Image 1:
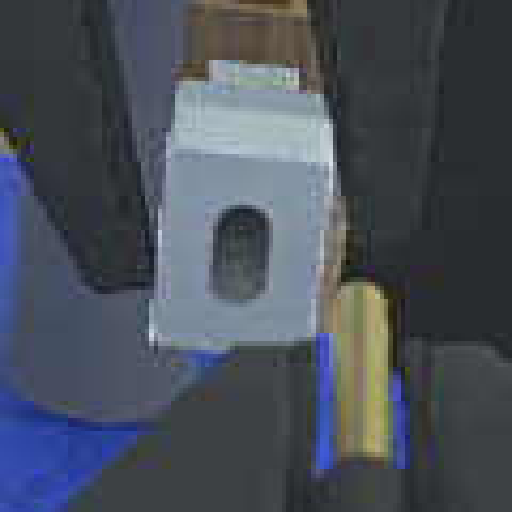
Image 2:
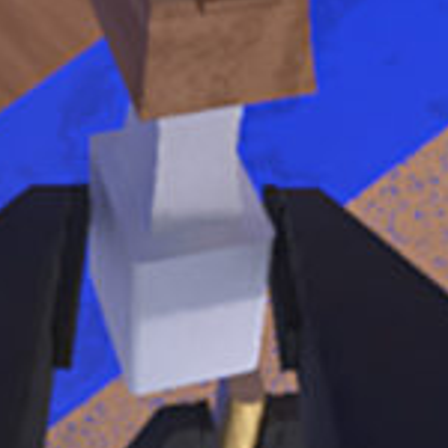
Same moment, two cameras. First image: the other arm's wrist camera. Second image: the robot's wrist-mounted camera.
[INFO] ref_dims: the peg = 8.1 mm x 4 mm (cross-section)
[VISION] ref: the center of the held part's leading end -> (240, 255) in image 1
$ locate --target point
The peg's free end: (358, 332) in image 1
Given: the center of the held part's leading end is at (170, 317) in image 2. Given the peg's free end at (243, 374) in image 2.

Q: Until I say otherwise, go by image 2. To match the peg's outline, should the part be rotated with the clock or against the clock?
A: with

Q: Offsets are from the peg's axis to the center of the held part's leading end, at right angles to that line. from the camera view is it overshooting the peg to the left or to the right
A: to the left

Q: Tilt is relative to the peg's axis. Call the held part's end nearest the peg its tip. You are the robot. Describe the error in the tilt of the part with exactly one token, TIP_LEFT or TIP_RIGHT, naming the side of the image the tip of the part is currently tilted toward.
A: TIP_RIGHT

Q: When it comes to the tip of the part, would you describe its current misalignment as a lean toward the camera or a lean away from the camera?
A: Toward

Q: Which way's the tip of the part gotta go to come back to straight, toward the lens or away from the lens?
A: Away

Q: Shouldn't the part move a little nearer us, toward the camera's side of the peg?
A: No

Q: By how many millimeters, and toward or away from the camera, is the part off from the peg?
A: 3.5 mm toward the camera.

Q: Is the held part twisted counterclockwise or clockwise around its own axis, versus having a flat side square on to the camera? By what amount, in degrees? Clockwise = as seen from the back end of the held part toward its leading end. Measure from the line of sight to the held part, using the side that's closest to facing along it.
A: counterclockwise, 19.1 deg

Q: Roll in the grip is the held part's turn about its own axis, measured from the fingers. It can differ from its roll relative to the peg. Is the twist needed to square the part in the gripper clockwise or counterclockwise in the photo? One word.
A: clockwise

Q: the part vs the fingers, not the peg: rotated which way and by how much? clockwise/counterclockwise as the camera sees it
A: counterclockwise, 16.8°
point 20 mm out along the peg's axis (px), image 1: (356, 228)
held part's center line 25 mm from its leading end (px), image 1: (245, 160)
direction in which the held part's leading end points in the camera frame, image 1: [0.03, 0.37, -0.93]
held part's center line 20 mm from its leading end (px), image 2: (178, 180)
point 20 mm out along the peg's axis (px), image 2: (266, 260)
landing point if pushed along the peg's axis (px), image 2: (161, 387)
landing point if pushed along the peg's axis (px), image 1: (231, 324)
